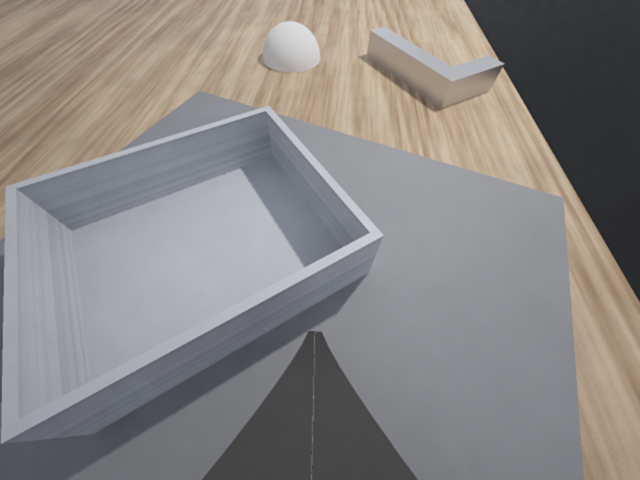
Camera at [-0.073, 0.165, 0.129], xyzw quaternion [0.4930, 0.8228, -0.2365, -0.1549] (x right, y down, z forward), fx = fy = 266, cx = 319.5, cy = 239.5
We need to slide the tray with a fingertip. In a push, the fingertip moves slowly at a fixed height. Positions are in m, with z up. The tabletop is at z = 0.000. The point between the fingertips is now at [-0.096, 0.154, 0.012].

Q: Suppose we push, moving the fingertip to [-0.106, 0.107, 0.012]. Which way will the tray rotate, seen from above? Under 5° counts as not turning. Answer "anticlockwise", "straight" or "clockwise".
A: straight

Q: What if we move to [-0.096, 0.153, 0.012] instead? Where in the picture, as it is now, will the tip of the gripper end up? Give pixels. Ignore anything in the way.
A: [312, 337]
